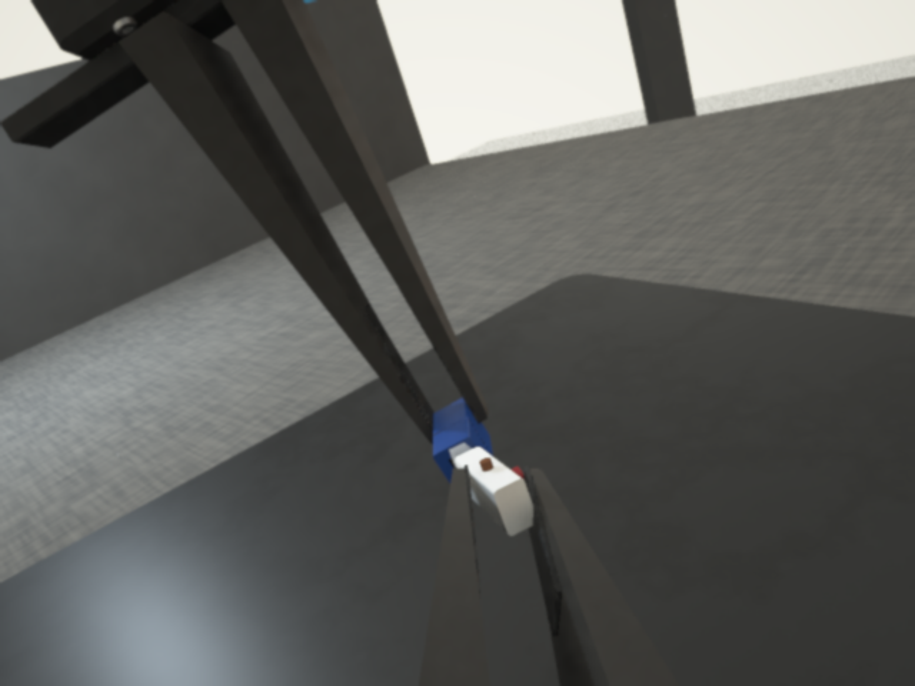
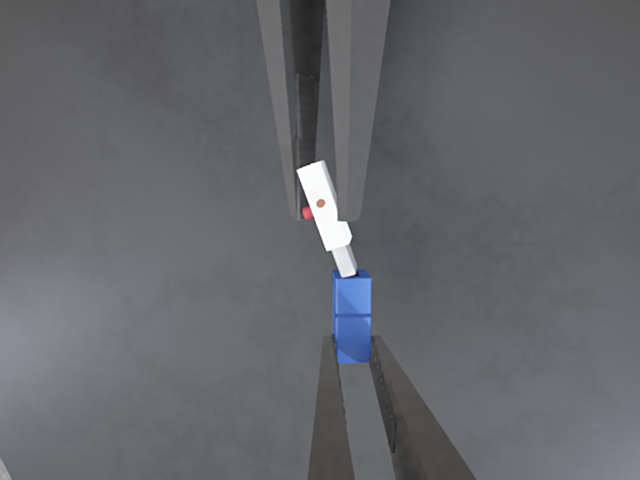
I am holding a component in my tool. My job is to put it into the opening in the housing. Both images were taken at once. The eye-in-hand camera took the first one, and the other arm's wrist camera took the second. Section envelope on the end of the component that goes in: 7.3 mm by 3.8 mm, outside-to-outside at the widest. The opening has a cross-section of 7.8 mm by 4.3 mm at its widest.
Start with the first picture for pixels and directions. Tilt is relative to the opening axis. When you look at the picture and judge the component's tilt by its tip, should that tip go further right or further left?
The tip should go further right.
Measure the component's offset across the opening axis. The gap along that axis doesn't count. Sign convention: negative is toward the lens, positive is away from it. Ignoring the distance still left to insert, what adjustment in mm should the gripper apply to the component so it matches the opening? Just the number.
2.8
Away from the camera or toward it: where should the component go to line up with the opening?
Away from it
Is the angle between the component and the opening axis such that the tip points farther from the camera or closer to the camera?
farther
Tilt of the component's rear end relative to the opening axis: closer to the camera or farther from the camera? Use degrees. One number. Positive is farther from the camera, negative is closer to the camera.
-10
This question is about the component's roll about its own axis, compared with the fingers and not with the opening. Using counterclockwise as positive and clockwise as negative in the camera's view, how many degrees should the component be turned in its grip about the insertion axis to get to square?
-22°
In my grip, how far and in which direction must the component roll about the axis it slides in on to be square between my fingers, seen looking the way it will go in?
22° clockwise
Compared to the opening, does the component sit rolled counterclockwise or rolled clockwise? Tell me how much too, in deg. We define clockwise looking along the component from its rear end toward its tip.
clockwise, 11 degrees
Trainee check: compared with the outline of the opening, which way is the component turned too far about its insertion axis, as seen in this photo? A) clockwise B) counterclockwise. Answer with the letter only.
A
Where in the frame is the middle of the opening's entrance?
(465, 468)
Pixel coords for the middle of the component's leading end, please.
(461, 460)
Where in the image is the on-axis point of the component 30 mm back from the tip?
(513, 505)
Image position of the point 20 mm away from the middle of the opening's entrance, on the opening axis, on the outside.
(469, 518)
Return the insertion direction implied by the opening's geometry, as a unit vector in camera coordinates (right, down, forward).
[-0.02, -0.32, 0.95]
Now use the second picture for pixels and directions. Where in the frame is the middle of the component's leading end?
(350, 272)
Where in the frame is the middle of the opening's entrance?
(351, 273)
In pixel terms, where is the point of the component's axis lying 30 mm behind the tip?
(312, 169)
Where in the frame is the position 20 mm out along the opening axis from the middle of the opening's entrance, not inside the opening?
(351, 202)
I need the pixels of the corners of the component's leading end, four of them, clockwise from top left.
(344, 270), (357, 266), (355, 273), (342, 278)
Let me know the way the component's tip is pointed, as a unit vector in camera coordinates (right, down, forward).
[0.35, 0.93, 0.16]
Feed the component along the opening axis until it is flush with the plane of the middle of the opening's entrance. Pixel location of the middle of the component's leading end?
(350, 275)
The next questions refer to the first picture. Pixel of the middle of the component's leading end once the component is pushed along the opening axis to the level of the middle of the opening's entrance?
(461, 458)
